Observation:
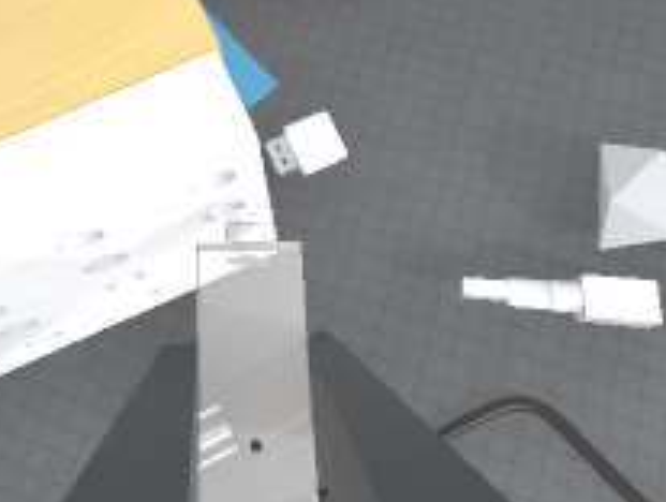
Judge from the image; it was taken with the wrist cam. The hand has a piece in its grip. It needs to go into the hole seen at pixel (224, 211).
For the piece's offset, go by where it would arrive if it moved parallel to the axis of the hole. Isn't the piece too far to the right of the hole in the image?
Yes
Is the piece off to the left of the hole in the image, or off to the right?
It's off to the right.
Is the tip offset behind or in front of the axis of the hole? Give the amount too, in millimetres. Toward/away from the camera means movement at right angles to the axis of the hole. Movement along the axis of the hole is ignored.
Can't tell exactly from this view: somewhere between 13.0 mm in front and 3.0 mm in front. A closer look or another angle would help.
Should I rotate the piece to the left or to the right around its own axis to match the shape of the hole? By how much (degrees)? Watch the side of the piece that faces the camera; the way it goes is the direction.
Hard to tell from this view: somewhere between 16° left and 14° right. A closer look or another angle would help.
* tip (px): (246, 219)
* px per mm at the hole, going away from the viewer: 1.3
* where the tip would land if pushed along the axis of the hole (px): (235, 194)
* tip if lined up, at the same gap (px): (235, 236)
